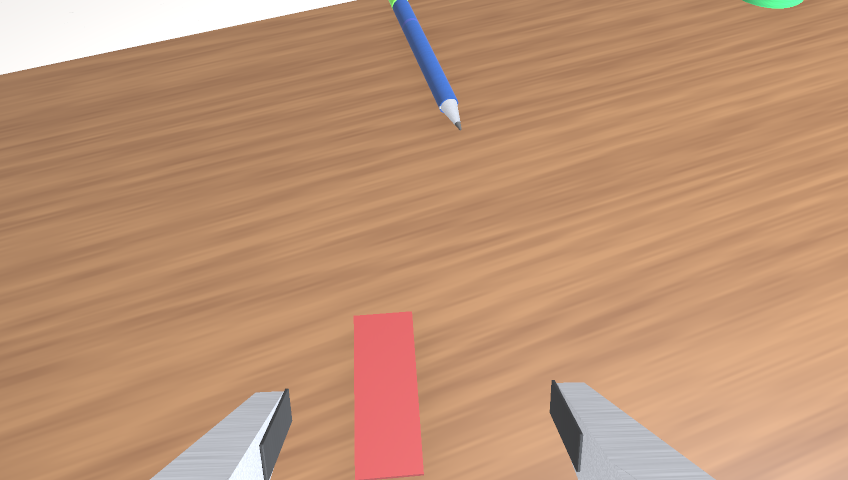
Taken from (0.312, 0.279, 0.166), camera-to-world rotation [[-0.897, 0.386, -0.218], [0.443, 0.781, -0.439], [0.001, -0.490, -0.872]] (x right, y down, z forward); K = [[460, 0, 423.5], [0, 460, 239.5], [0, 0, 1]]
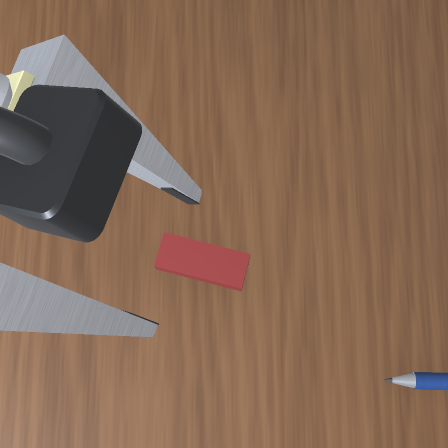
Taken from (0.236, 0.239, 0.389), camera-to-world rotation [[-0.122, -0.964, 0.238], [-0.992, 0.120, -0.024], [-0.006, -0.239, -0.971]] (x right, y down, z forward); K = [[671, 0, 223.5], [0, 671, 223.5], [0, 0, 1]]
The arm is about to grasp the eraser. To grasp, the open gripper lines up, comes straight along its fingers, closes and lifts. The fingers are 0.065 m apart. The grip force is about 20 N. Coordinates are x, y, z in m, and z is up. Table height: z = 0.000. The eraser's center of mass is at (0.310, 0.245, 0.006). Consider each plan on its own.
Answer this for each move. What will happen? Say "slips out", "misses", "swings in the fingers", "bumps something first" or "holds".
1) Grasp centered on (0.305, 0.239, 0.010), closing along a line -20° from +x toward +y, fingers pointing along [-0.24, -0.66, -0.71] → holds
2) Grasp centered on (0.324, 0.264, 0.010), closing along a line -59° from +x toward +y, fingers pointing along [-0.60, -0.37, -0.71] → slips out
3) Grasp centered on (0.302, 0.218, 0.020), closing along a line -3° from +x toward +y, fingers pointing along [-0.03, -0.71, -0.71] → misses
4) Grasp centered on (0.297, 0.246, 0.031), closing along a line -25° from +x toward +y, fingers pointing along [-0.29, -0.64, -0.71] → misses
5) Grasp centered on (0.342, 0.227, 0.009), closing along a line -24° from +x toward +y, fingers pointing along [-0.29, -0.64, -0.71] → bumps something first
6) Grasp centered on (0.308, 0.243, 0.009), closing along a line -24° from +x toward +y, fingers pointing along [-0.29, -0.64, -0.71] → holds
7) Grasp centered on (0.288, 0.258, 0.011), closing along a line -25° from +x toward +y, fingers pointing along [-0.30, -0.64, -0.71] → bumps something first
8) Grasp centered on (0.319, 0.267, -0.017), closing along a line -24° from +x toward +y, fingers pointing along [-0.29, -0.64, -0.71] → bumps something first
